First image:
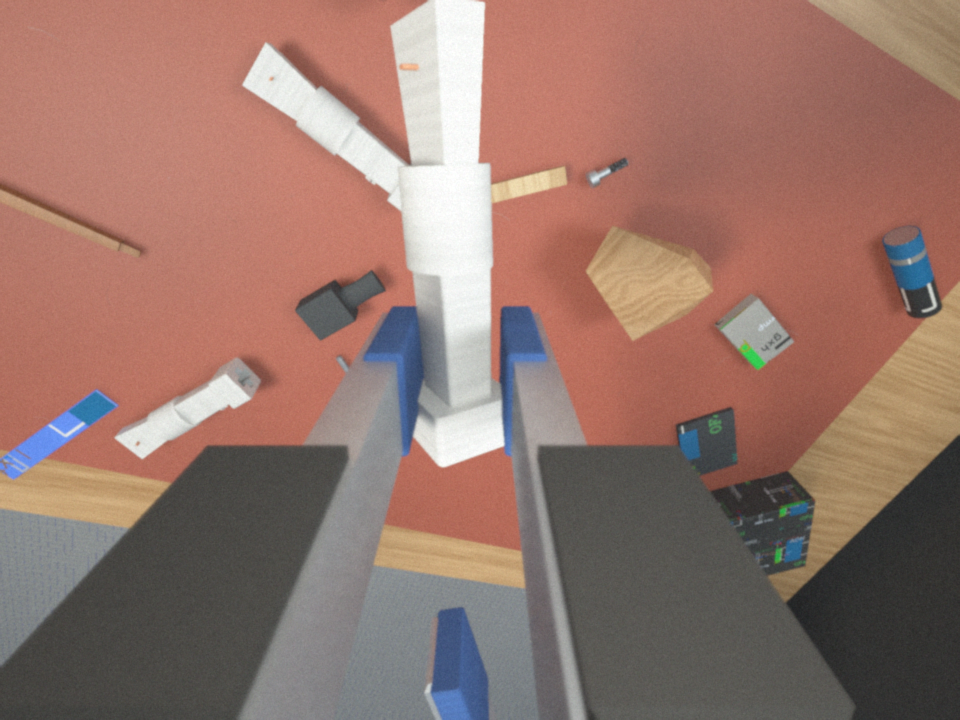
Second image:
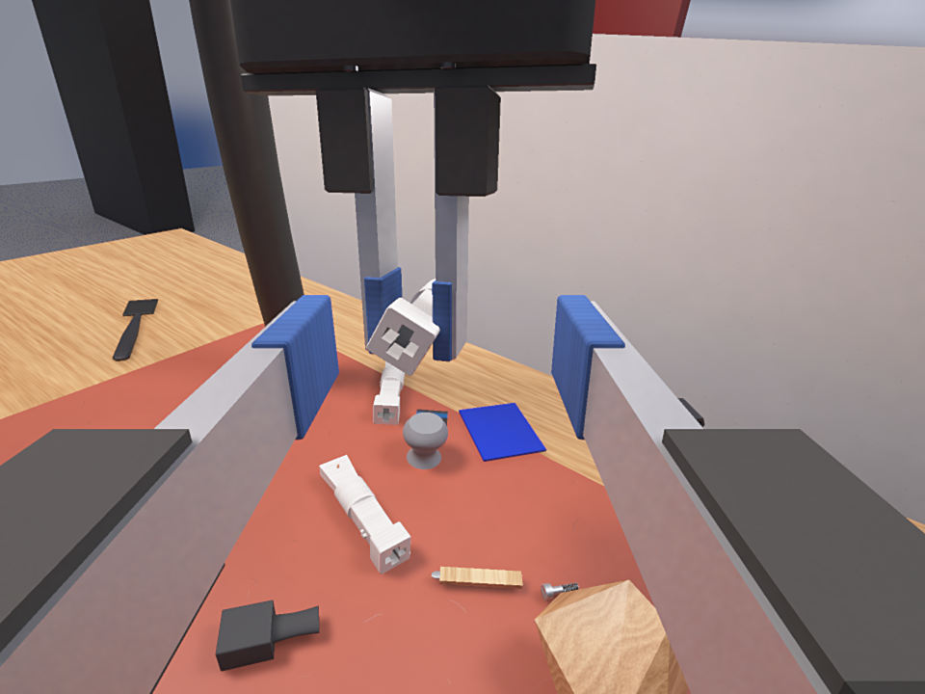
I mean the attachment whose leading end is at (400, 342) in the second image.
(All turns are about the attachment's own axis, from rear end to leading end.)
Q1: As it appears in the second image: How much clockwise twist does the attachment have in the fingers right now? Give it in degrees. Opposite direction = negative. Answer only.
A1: +29.8
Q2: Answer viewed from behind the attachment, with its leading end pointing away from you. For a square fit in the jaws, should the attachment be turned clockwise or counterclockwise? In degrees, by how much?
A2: Clockwise, 29.8°
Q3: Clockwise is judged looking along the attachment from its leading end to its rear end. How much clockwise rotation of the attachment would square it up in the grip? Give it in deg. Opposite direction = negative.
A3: -29.8
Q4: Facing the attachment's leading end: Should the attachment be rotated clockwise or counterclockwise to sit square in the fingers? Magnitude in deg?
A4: Counterclockwise, 29.8°
